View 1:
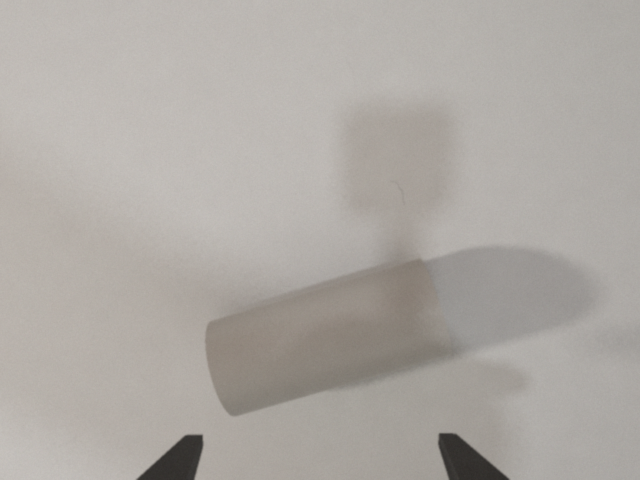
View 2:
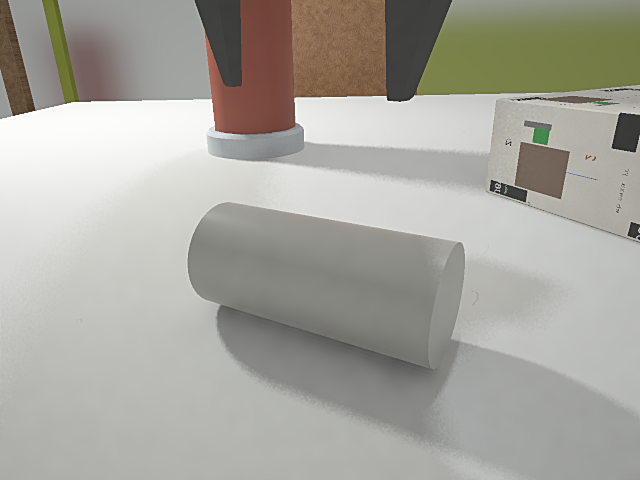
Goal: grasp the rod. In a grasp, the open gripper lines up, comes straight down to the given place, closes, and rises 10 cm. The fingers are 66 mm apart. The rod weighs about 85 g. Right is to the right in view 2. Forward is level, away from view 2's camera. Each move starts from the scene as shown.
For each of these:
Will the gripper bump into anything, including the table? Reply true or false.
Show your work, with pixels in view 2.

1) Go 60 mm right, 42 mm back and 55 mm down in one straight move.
Path of the gripper's tip: [301, 92] to [543, 334]
Height above the table: 78 mm to 22 mm
After 66 mm, a finger hits the rod at [369, 230].
Answer: true

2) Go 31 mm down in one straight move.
Path of the gripper's tip: [301, 92] to [305, 196]
Height above the table: 78 mm to 46 mm
Nothing is in the way.
Answer: false
